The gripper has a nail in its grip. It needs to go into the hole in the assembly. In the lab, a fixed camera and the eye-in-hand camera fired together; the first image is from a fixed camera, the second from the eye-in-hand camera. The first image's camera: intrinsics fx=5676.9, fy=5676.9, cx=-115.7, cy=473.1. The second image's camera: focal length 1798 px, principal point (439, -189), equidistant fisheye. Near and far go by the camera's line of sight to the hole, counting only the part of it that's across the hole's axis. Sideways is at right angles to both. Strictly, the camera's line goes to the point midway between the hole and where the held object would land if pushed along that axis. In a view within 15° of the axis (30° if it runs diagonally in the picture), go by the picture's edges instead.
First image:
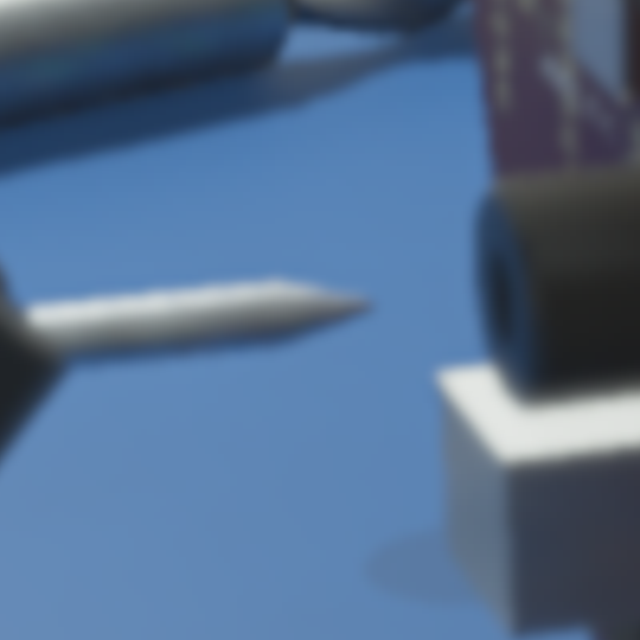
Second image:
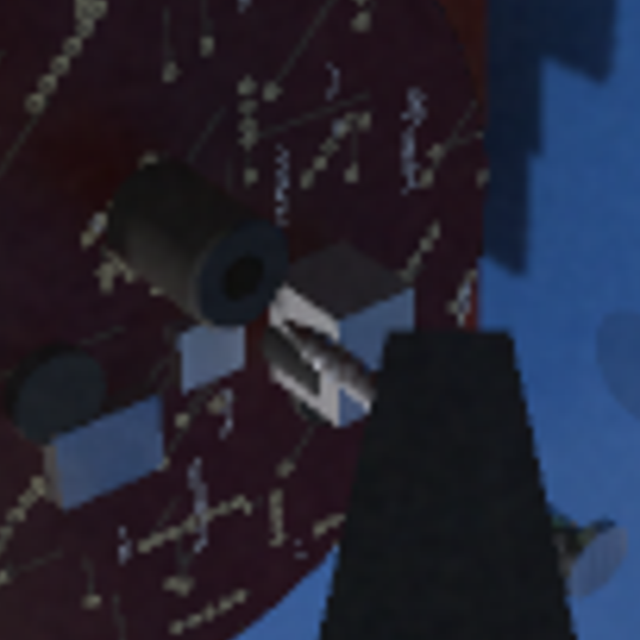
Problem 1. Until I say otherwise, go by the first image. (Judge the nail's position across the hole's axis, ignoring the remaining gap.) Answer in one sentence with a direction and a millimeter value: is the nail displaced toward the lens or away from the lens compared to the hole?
It is displaced 1.1 mm away from the lens.
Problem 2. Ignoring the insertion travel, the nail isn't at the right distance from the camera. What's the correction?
Bring it closer to the camera.
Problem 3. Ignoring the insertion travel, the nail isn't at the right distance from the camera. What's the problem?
It's too far from the camera.
